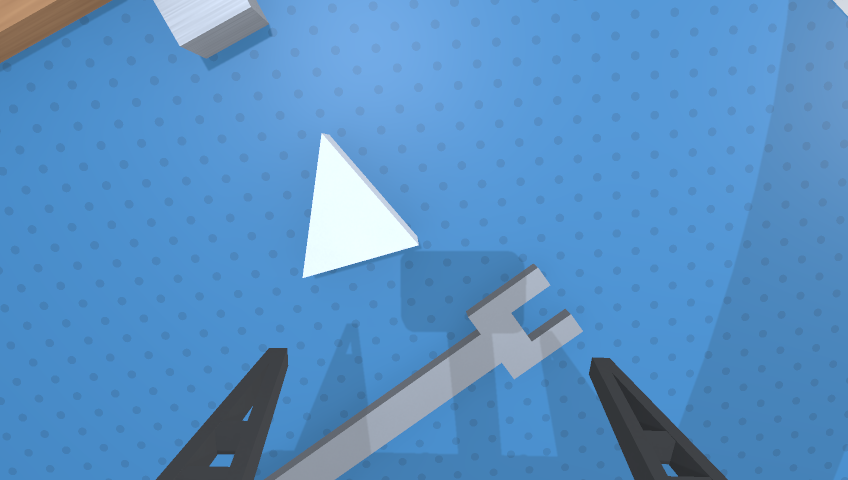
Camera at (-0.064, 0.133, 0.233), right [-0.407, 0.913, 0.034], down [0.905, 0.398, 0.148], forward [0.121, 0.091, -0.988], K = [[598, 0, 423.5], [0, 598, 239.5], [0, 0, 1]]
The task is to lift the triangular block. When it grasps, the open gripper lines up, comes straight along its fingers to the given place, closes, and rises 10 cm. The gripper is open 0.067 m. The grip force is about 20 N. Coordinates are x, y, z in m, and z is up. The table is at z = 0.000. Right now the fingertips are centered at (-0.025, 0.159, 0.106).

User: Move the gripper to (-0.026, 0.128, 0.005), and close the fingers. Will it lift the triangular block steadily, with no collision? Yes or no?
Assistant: Yes
